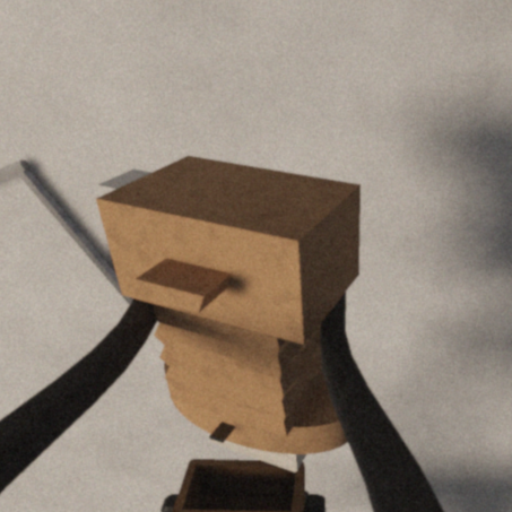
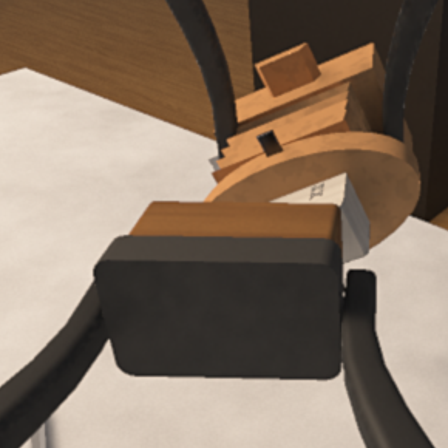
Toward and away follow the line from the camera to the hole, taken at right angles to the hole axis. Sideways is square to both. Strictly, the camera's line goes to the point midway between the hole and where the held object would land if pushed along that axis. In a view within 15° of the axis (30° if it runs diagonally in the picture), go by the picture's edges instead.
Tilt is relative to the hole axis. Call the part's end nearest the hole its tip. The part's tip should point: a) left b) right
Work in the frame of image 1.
a
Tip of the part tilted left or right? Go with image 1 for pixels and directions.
Right
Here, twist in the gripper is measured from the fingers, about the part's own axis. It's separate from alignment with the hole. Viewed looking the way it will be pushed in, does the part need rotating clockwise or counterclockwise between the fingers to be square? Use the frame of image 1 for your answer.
counterclockwise
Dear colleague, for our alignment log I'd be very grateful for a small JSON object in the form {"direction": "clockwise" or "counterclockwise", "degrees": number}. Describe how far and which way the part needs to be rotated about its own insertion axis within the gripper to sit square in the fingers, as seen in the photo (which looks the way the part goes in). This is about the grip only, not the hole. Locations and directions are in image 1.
{"direction": "counterclockwise", "degrees": 22}
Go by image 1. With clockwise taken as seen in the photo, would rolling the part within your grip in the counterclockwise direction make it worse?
No
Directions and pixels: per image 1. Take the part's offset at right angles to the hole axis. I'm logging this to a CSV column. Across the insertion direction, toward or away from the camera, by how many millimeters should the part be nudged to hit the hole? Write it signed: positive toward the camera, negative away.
5.8
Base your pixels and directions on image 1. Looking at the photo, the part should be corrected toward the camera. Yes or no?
Yes
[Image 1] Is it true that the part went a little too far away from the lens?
Yes
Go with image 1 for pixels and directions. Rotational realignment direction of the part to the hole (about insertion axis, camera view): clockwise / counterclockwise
counterclockwise
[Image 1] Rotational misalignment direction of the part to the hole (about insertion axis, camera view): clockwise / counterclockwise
clockwise
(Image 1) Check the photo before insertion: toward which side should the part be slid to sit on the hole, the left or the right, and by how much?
The left, 7.9 mm
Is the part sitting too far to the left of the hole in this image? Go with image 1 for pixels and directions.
No
